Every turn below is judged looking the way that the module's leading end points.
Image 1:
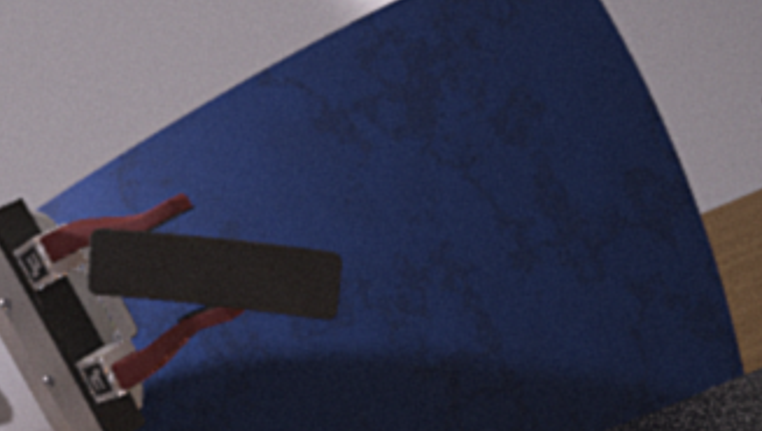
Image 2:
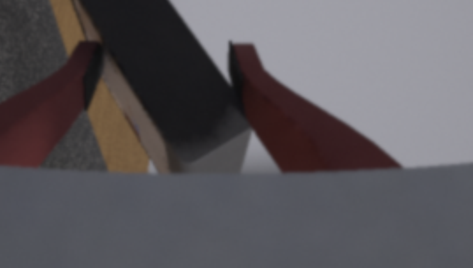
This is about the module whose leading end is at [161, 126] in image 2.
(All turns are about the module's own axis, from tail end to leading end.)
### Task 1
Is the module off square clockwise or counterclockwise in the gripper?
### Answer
Counterclockwise
